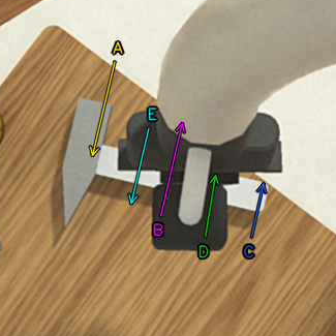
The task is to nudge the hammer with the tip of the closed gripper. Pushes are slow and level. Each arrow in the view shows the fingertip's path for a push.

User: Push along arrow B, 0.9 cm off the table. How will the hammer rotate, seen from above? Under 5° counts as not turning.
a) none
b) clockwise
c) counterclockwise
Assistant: c
